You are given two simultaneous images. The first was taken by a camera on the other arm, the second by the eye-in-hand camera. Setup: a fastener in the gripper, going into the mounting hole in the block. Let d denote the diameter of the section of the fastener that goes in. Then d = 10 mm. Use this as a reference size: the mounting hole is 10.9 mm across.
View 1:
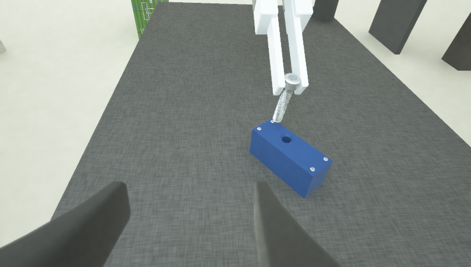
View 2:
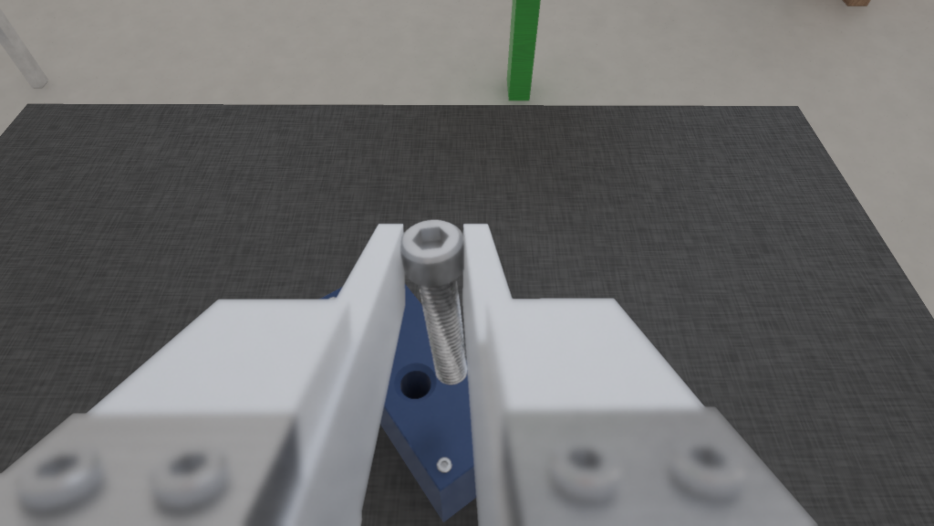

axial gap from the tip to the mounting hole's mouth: 22 mm
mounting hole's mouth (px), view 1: (286,138)
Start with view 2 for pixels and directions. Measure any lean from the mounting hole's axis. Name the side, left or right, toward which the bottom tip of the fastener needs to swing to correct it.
left
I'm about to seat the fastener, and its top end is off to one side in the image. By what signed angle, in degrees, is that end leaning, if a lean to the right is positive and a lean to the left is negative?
-3°
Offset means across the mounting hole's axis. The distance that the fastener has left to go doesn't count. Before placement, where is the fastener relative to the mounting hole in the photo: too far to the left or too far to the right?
It's too far to the right.
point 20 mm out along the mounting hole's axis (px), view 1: (290,124)
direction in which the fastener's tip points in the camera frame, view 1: [-0.13, 0.64, 0.76]
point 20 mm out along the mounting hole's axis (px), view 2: (410,353)
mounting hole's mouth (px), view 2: (415,382)
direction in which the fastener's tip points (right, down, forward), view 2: [0.07, 0.72, 0.69]
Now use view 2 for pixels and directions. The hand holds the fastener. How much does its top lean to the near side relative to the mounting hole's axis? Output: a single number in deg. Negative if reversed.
-8
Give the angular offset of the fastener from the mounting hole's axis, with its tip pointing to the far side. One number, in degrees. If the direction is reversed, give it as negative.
-8
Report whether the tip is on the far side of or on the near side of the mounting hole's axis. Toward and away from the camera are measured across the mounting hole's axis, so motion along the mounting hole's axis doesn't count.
near side
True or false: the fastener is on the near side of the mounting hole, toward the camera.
True
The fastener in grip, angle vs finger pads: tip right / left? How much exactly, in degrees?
5 degrees right
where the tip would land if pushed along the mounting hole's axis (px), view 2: (452,401)
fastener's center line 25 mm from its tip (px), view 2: (443,319)
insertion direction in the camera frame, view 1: [-0.05, 0.73, 0.68]
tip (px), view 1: (276,119)
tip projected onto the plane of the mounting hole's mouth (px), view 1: (273,134)
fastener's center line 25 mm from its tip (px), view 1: (283,102)
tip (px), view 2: (451,372)
